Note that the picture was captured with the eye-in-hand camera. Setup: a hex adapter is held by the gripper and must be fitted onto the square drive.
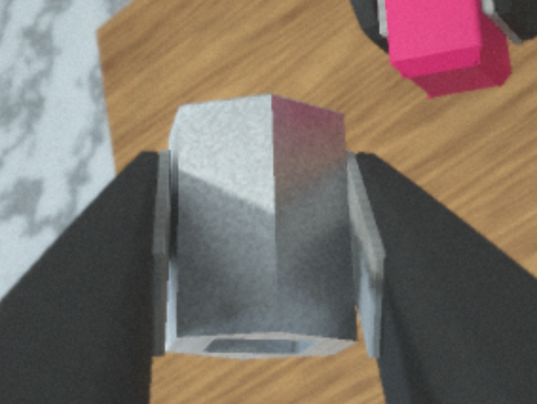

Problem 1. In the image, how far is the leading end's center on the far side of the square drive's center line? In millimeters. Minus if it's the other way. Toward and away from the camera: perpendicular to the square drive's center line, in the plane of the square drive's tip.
9
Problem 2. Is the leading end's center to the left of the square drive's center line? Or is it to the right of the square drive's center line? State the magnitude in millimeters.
left, 27 mm
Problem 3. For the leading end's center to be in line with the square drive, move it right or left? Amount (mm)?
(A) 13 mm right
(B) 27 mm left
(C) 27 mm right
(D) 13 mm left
C
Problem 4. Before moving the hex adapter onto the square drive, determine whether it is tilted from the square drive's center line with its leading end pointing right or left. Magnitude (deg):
0°
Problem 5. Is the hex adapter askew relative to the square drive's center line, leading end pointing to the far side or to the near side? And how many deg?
0°
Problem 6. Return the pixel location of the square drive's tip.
[453, 82]
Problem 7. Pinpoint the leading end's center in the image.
[254, 123]
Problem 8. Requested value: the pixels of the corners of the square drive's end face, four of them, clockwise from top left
[400, 77], [478, 62], [505, 86], [430, 100]
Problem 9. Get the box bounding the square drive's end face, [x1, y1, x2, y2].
[400, 62, 505, 100]
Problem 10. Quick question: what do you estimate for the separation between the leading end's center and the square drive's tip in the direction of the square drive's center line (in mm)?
1 mm
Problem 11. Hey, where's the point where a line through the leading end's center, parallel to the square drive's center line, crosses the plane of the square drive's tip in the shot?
[254, 113]
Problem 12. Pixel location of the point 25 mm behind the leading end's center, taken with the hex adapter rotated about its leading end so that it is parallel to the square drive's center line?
[258, 311]
